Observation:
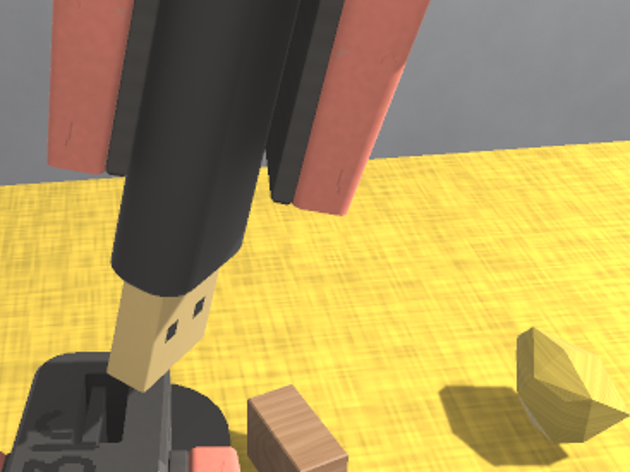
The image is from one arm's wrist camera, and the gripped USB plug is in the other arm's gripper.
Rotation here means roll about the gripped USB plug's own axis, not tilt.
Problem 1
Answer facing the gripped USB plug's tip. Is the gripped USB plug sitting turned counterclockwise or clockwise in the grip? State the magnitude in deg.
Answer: 29.6 deg counterclockwise
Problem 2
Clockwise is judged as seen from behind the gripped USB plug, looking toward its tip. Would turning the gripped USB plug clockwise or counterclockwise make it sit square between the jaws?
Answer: counterclockwise
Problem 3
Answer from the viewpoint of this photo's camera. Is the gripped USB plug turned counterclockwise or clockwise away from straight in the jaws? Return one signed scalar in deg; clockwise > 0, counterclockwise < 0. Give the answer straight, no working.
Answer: 29.6
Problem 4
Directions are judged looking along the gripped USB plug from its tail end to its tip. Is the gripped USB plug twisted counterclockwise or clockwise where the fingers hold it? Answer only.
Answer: clockwise
